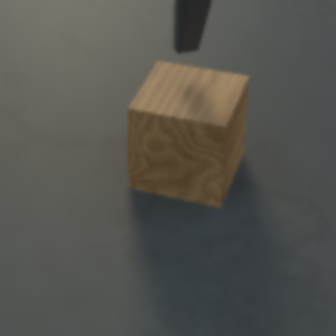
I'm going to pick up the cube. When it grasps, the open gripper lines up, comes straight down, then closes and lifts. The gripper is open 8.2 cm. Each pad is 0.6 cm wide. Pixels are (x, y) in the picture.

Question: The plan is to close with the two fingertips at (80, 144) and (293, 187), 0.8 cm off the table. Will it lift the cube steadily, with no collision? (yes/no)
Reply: yes
